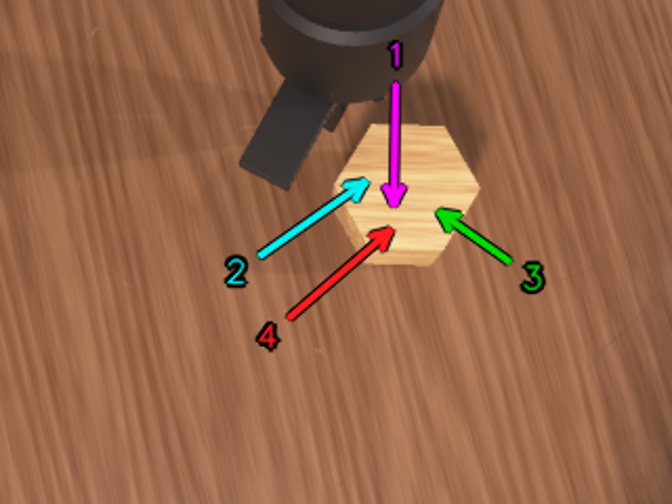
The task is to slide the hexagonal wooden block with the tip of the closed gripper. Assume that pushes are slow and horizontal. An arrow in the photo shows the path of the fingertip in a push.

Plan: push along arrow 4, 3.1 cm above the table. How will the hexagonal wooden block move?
It slides, and turns counterclockwise by about 10° (seen from above).
